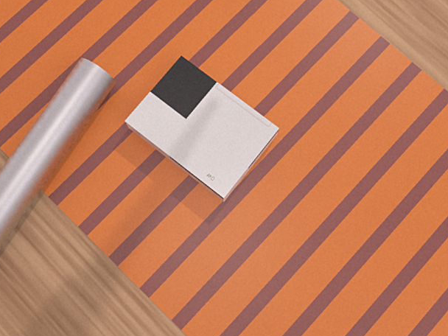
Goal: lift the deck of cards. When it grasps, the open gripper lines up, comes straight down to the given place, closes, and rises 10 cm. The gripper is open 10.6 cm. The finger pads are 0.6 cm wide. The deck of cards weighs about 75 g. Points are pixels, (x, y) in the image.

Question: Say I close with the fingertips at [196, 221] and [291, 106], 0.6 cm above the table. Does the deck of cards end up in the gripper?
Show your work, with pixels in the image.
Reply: Way in: clear.
The fingers overlap it by 1.1 cm from their tips.
Width at the pads: 6.1 cm
Once gripped, the pads press on it head-on.
Weight: about 75 g
Center of mass: [202, 128], 3.8 cm horizontally from the middle of where it's gripped
The pads can hold that.
Answer: Yes
